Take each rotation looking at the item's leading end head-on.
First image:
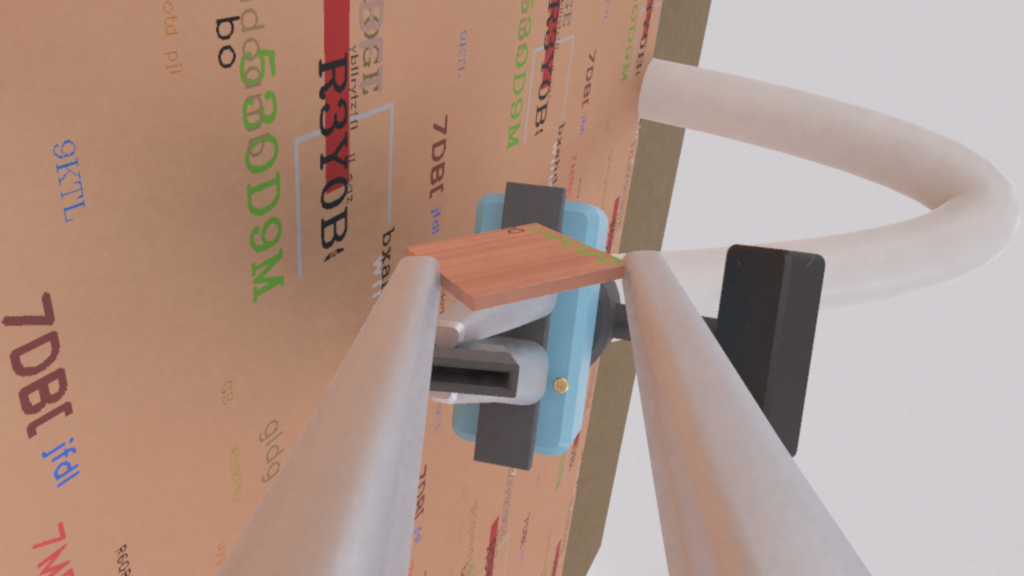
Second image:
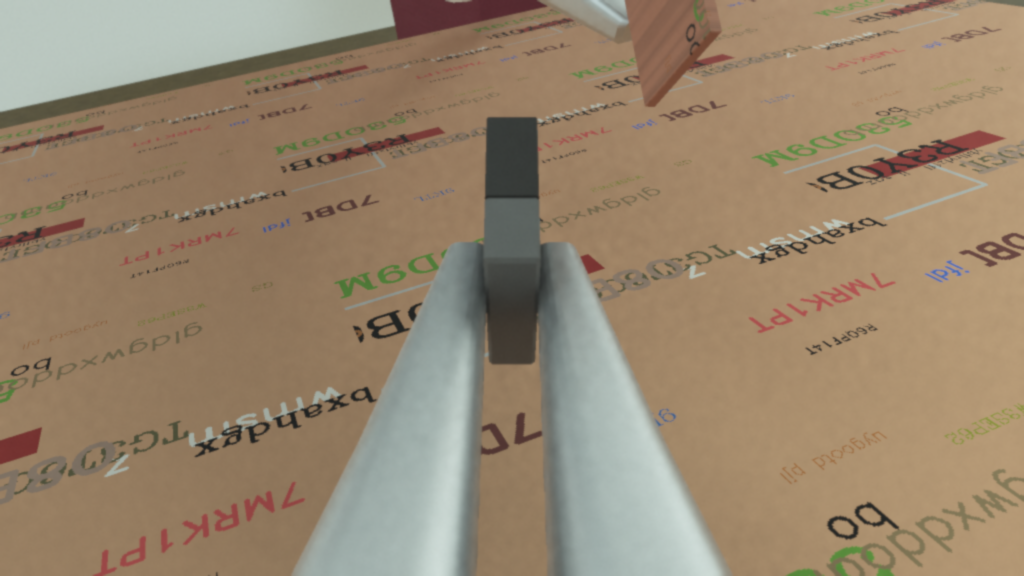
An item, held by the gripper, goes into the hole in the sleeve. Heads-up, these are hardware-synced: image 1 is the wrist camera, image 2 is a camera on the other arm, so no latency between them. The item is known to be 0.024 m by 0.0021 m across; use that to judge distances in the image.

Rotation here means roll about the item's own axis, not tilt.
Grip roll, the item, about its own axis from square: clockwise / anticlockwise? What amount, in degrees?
3.6° clockwise

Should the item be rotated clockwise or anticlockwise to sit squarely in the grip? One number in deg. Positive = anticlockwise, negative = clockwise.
3.6

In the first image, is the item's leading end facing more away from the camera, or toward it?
away

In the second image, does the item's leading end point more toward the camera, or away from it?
toward
